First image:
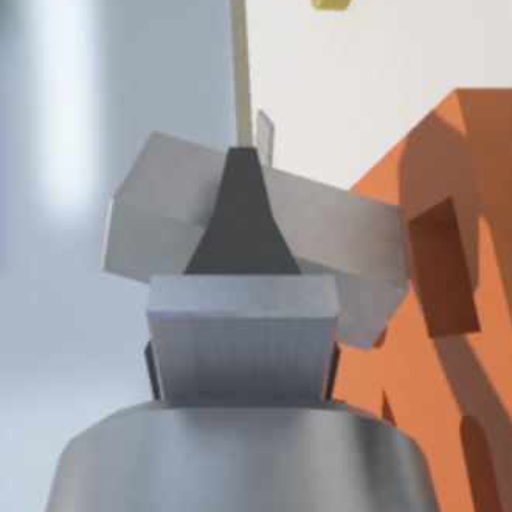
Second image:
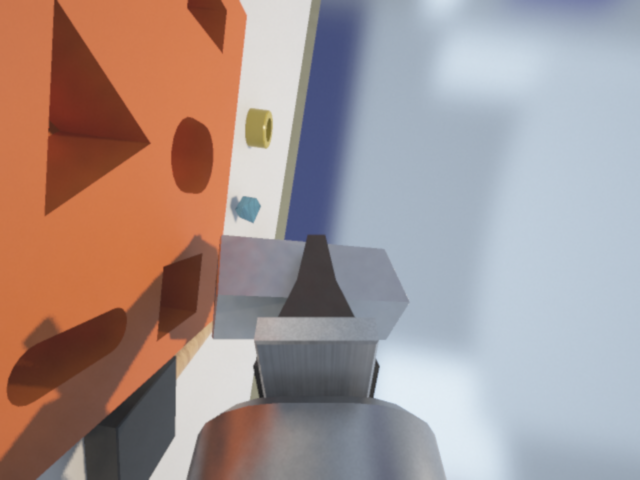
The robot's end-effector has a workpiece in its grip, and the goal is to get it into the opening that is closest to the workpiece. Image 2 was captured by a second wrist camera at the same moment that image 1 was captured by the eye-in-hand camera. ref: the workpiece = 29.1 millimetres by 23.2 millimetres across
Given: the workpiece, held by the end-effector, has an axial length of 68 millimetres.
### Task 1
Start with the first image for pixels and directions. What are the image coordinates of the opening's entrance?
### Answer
(439, 270)
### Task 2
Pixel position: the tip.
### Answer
(385, 277)
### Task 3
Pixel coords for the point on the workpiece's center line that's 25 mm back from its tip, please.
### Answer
(290, 247)
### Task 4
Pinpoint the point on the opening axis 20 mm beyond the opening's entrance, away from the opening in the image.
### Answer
(362, 274)
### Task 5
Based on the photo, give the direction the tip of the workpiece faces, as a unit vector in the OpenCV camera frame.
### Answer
[0.96, 0.30, 0.01]
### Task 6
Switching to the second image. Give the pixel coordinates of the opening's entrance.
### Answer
(182, 292)
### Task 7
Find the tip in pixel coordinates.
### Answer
(215, 285)
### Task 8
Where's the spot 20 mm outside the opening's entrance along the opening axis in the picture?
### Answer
(236, 301)
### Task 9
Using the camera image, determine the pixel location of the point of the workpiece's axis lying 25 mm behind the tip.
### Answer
(284, 288)
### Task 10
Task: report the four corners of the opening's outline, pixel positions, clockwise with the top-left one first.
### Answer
(163, 266), (202, 252), (196, 312), (156, 341)
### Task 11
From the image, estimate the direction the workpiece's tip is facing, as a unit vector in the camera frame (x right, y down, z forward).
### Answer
[-0.96, -0.08, -0.28]
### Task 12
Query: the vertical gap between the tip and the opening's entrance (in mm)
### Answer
12
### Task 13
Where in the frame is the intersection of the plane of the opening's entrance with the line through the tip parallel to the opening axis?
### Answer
(182, 280)
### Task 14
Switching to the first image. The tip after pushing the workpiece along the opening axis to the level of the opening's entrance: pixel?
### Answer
(430, 274)
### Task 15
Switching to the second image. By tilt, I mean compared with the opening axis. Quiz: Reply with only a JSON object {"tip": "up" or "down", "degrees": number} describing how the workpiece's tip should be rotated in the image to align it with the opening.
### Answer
{"tip": "up", "degrees": 7}
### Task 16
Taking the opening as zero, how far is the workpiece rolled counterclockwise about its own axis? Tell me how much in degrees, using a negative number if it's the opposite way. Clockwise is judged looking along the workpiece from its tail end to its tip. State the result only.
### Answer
32
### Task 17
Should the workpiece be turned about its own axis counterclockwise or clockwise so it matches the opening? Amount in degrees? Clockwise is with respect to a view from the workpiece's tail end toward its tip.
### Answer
32 degrees clockwise
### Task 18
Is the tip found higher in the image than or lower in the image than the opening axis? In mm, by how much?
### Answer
4 mm higher
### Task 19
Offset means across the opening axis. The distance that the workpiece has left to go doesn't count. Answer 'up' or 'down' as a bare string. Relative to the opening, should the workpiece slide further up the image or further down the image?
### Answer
down
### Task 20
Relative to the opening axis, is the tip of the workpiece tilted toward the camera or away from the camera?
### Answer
Toward
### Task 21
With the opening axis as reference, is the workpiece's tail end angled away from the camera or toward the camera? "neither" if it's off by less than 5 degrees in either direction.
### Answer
Away
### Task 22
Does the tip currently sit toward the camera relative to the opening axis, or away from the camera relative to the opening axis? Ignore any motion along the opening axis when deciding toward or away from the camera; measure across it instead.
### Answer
Toward
